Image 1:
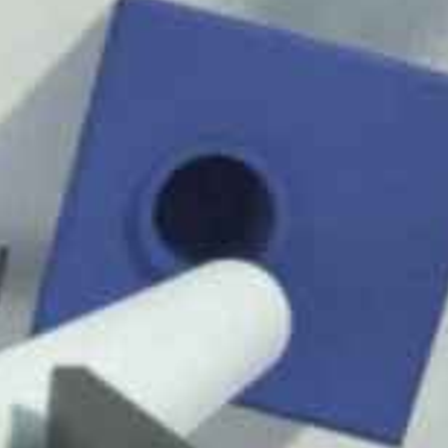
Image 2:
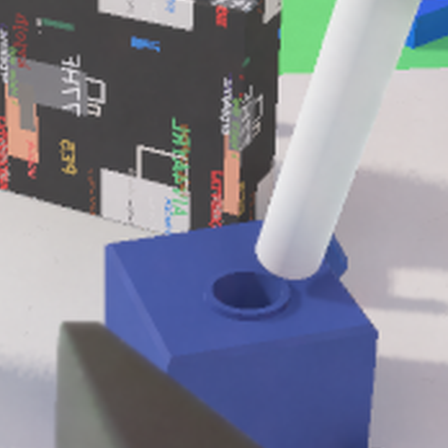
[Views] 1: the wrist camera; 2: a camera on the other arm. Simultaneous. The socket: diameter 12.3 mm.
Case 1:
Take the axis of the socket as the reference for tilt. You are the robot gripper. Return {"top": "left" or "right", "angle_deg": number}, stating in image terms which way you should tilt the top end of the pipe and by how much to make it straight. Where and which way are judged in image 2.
{"top": "left", "angle_deg": 11}
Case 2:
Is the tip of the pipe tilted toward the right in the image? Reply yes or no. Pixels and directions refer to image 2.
no
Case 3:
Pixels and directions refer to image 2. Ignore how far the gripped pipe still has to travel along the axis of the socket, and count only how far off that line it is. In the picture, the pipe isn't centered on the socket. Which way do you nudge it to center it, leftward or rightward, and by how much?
Leftward, 7.1 mm
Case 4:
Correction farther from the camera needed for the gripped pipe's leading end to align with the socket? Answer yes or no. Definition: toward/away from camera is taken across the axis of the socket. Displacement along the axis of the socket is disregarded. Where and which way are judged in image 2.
no
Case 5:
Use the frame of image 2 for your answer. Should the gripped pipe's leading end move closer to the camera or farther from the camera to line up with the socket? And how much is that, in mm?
7.1 mm closer
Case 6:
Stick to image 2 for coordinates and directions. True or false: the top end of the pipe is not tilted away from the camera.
True
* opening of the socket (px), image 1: [214, 215]
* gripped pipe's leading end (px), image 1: [230, 320]
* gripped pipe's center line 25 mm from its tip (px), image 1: [155, 365]
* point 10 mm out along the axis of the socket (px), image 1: [223, 227]
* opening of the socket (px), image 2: [246, 290]
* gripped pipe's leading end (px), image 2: [288, 253]
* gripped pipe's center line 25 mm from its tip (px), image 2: [322, 158]
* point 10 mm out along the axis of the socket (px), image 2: [248, 242]
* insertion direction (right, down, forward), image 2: [0.04, 0.87, 0.50]
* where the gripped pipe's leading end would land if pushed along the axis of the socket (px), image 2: [287, 271]
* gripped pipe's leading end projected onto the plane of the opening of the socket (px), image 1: [226, 313]
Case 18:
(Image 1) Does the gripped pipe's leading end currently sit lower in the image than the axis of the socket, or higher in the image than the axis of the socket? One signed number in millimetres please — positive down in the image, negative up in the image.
9.9
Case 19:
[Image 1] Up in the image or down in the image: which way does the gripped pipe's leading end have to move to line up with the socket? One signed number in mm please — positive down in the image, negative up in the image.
-9.9
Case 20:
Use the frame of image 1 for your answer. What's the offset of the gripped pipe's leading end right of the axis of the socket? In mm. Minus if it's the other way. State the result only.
1.4
